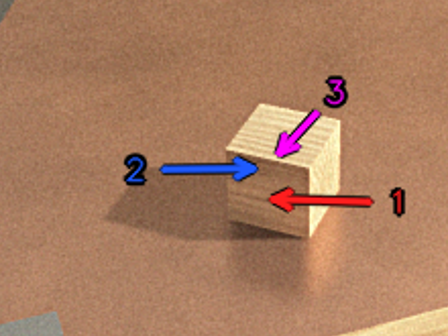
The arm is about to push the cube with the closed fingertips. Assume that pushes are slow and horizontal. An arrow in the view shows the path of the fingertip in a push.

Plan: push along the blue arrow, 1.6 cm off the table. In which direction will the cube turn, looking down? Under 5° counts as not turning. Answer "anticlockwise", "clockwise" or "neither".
neither
